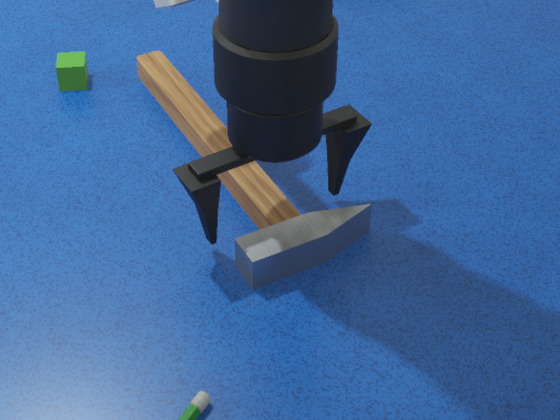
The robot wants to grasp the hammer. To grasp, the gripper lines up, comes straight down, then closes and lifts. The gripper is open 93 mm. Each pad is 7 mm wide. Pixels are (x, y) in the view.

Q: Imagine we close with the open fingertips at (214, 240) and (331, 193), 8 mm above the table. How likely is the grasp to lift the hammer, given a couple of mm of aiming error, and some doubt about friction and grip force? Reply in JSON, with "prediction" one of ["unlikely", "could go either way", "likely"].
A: {"prediction": "likely"}
